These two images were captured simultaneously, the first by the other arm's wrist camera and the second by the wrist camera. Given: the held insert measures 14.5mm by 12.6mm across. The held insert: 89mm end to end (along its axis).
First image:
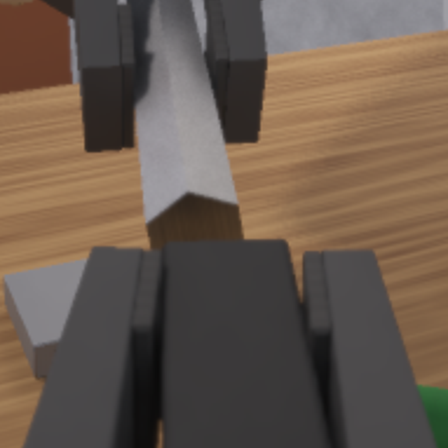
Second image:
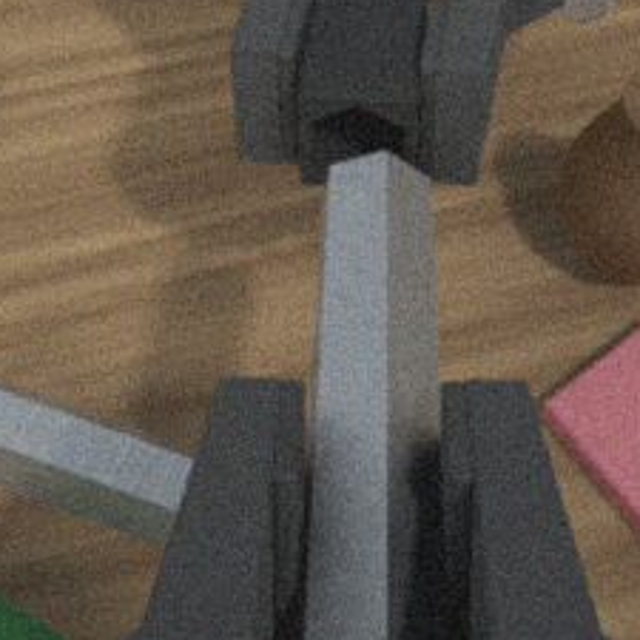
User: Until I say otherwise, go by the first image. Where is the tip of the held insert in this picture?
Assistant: (196, 236)
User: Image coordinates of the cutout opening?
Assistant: (225, 301)
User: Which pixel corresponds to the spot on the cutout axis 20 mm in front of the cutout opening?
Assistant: (216, 214)
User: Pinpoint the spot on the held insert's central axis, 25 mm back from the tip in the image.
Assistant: (180, 136)
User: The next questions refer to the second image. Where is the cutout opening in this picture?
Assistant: (356, 145)
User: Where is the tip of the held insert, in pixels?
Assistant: (375, 193)
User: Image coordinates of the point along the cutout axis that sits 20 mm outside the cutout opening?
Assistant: (342, 268)
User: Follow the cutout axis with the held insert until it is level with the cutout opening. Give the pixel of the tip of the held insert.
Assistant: (381, 132)
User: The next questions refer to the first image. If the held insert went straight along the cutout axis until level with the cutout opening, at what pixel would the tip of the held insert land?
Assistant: (199, 283)
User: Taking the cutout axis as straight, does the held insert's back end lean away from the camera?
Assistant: no
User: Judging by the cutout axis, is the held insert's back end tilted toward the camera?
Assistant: yes
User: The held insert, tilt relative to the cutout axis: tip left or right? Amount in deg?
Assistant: 3.5 deg right
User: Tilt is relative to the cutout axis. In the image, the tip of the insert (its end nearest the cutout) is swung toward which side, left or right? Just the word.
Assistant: right
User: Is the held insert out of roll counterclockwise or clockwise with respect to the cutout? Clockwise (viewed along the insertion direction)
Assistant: clockwise
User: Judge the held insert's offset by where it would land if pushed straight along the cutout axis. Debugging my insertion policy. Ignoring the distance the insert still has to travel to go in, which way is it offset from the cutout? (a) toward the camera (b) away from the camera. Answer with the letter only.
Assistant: a
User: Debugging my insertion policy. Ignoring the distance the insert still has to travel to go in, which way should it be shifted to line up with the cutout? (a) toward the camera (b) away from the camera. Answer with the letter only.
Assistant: b
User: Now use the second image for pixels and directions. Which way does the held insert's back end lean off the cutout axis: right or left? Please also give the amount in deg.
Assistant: 3.5 deg right
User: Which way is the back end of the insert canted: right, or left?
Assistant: It's canted right.
